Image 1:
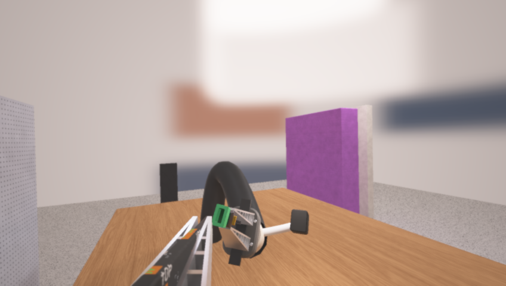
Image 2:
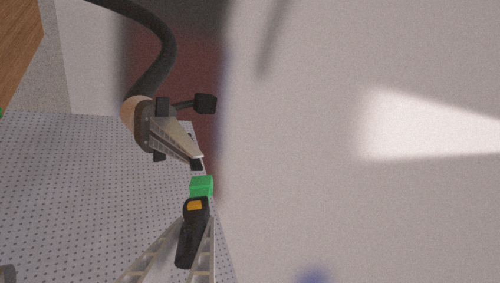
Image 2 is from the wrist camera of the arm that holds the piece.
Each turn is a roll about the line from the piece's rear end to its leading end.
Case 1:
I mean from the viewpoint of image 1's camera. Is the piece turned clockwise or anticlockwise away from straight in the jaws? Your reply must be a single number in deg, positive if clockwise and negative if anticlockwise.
4
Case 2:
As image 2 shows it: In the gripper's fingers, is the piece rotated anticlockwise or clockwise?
anticlockwise
